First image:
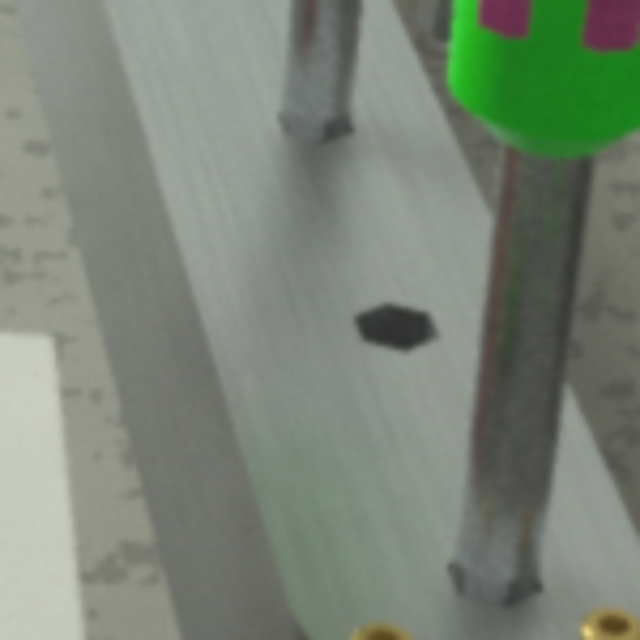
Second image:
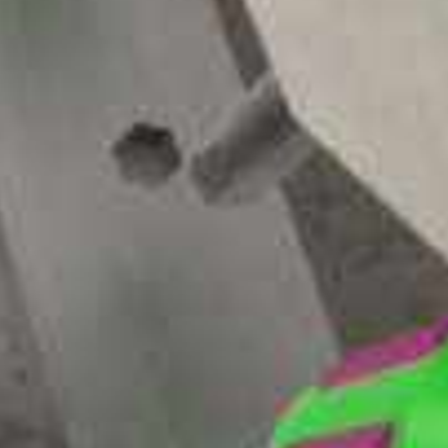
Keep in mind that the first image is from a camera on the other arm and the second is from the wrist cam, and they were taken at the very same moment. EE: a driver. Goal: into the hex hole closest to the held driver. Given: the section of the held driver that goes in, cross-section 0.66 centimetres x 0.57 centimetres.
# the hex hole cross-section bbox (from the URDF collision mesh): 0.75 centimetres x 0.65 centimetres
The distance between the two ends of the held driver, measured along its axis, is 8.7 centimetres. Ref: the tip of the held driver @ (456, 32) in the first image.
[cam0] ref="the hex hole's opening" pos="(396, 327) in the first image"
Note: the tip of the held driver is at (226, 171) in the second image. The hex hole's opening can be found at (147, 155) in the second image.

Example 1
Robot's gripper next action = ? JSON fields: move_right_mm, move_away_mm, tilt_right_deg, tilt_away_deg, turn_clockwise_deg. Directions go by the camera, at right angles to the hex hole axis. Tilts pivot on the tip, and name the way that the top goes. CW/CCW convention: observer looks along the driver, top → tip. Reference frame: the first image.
{"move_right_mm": -2.3, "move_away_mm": 8.8, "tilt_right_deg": -5, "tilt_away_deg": 0, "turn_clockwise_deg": 10}
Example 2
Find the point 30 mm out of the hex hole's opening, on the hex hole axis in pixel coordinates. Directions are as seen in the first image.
(429, 3)
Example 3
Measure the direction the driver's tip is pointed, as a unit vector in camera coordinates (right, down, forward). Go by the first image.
[-0.14, 0.82, 0.56]
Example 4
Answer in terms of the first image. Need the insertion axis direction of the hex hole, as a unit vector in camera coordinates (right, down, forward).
[-0.06, 0.83, 0.55]
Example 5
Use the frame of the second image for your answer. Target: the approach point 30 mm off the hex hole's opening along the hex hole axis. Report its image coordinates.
(187, 76)
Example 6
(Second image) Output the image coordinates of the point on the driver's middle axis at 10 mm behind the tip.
(258, 144)
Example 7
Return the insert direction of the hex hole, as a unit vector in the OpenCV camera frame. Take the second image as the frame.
[-0.19, 0.39, 0.90]
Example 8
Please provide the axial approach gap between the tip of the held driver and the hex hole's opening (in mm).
32.3
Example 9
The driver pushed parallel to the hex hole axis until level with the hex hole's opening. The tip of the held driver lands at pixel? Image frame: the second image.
(174, 239)
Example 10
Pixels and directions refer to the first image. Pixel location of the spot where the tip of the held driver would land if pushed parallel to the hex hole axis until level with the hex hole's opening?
(418, 388)
